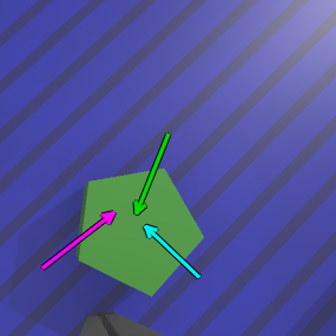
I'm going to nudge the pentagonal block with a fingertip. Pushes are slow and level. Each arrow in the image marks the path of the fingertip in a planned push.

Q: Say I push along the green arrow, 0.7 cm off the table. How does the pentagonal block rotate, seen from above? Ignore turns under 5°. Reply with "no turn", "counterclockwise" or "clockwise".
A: no turn
